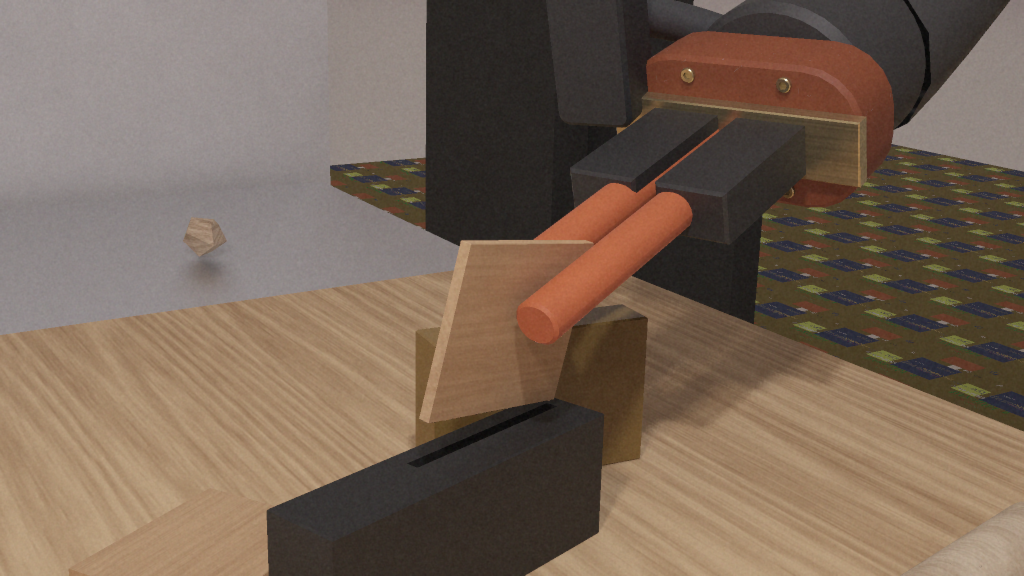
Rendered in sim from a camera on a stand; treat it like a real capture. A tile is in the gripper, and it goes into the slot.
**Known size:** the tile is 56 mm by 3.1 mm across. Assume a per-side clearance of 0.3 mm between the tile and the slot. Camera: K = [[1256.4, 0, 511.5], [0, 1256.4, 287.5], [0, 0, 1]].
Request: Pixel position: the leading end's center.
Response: (490, 408)

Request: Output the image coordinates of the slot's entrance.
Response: (486, 433)

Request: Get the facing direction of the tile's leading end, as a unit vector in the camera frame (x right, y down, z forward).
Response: [-0.23, 0.95, 0.20]

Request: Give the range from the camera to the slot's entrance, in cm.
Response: 33.8 cm

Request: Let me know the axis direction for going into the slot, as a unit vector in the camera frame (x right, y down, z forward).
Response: [-0.02, 0.96, 0.28]

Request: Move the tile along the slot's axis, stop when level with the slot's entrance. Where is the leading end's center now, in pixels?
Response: (490, 434)

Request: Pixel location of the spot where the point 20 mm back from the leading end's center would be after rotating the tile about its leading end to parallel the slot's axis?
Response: (492, 337)

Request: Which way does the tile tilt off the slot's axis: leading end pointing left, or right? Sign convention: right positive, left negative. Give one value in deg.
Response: -12

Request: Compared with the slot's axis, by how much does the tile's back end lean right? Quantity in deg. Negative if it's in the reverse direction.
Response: 12

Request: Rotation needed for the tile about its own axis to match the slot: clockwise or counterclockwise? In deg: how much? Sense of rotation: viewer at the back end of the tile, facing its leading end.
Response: 3 deg clockwise

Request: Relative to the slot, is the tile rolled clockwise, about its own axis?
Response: No

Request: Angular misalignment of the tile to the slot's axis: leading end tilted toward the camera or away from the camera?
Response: Toward

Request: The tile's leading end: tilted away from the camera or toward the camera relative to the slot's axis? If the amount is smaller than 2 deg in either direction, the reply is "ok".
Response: Toward
